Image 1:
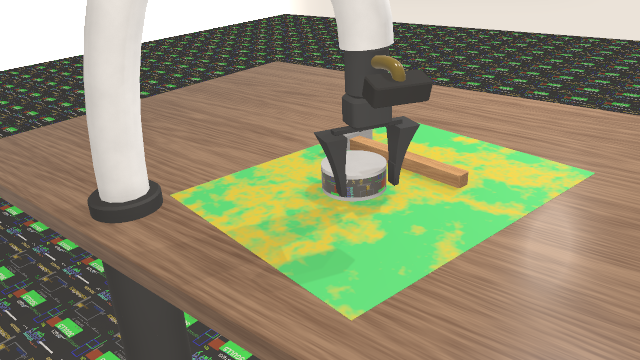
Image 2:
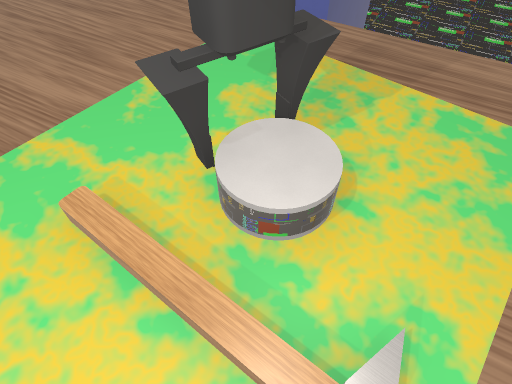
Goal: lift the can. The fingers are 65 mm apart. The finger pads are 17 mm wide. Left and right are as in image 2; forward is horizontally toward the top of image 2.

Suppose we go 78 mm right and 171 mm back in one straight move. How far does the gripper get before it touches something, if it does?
About 7 mm
